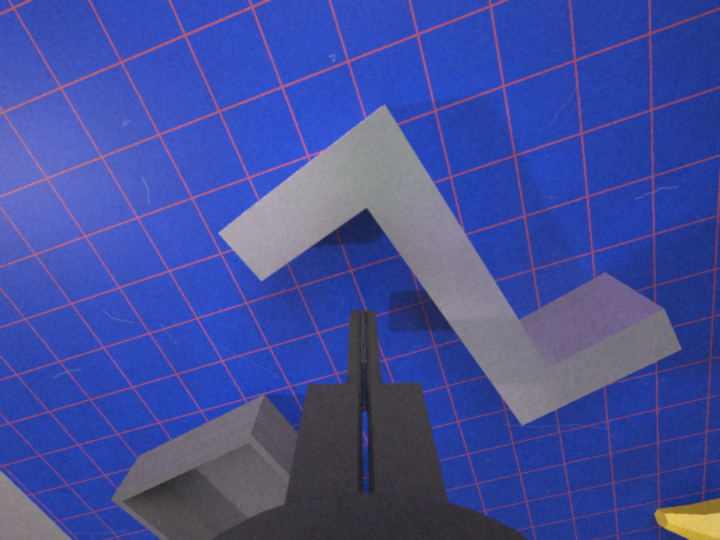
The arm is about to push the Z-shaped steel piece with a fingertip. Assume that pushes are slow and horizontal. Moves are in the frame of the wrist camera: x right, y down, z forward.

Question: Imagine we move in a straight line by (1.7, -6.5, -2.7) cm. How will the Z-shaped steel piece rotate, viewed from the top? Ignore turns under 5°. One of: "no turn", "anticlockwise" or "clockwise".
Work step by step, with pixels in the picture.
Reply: The push goes from (363, 329) to (408, 165).
In the picture, it goes mostly up.
The center of mass is at (454, 276).
The push's line passes left of the center of mass.
Pushing up, left of the center of mass, turns it clockwise.
Answer: clockwise
